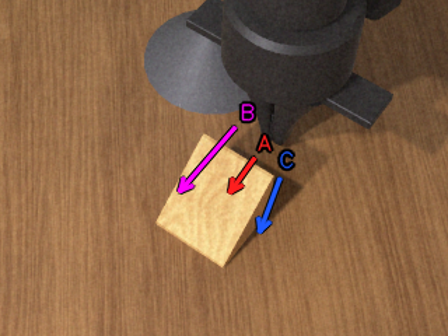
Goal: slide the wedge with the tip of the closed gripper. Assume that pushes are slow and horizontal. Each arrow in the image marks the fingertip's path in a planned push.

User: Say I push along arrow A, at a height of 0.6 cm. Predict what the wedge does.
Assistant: It slides along with almost no turn.

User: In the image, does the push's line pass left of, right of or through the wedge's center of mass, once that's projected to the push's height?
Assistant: Through it

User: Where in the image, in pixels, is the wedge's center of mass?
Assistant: (220, 197)

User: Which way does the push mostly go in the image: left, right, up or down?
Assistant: down

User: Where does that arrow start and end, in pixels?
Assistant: From (254, 158) to (230, 191)
